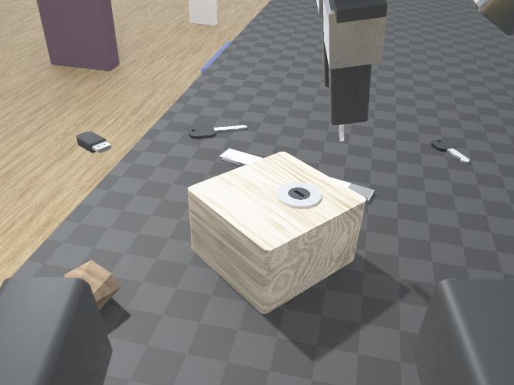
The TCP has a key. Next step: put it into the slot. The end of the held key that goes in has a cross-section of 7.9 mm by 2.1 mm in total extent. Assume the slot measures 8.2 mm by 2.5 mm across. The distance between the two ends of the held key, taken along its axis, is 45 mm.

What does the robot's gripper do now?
Swing the key's top 6° right and 18° farther from the camera, pivoting on its lower end. Turn it 39° counterclockwise, as seen from its top. Move the key 22 mm left and 24 mm closer to the camera. Then slide it straight in.
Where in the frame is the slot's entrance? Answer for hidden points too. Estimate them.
[299, 193]
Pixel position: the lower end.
[341, 140]
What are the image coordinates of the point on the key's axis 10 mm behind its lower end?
[341, 128]
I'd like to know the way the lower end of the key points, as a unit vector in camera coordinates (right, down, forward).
[0.13, 0.59, 0.80]
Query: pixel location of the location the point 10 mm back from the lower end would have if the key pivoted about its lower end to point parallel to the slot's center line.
[343, 125]
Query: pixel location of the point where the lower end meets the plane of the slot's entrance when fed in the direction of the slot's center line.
[335, 177]
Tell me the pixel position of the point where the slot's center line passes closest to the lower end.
[303, 154]
